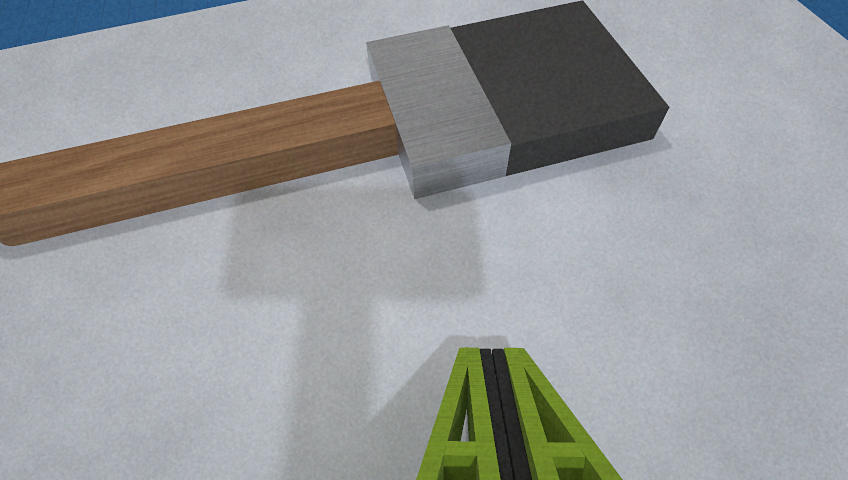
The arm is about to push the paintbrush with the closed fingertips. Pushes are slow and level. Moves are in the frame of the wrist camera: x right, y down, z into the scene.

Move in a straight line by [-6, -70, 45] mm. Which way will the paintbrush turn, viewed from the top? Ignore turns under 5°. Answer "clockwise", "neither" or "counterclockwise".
counterclockwise

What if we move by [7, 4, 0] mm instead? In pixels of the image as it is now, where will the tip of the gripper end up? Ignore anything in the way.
[523, 386]
